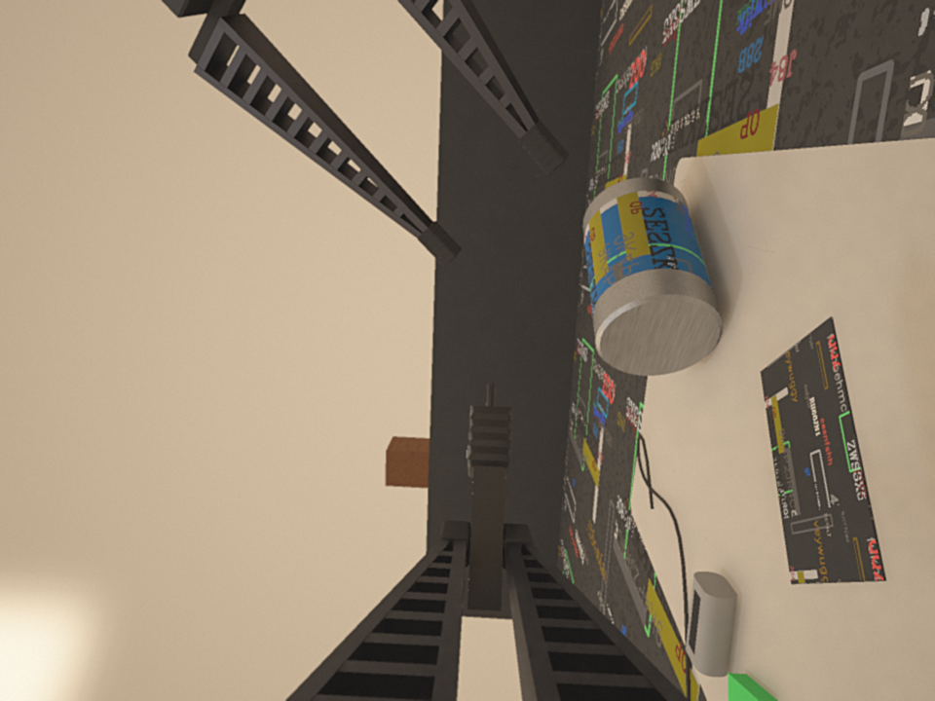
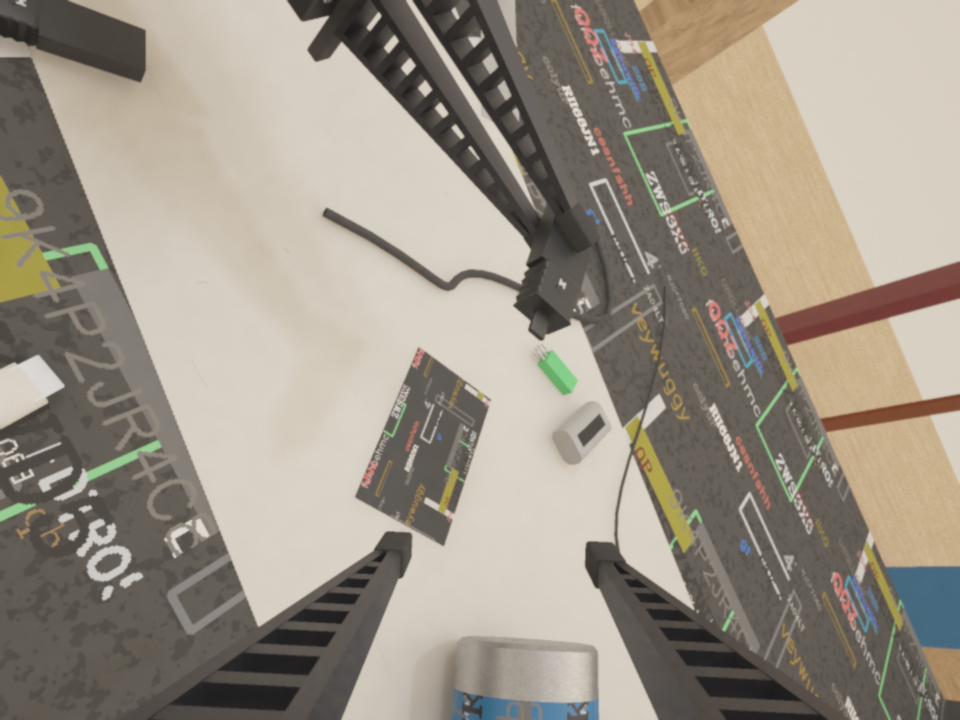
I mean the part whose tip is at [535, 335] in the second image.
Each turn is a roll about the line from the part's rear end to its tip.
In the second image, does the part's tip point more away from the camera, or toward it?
Toward
